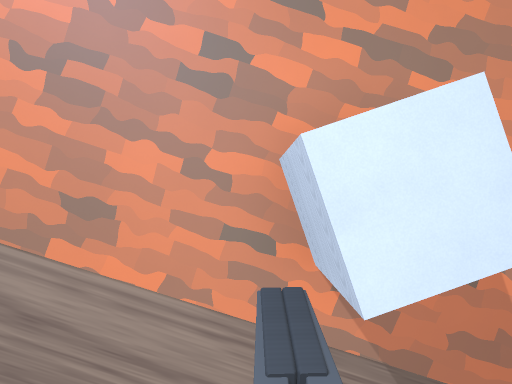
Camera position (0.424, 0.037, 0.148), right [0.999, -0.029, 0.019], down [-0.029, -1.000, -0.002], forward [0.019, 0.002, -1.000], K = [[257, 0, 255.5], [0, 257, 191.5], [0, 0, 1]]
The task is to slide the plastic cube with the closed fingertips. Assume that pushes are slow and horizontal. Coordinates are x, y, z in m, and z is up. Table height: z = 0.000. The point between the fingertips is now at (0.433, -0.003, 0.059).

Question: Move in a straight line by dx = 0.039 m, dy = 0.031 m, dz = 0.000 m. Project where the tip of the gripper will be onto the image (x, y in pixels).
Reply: (390, 213)

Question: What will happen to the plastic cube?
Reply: It slides along with almost no turn.
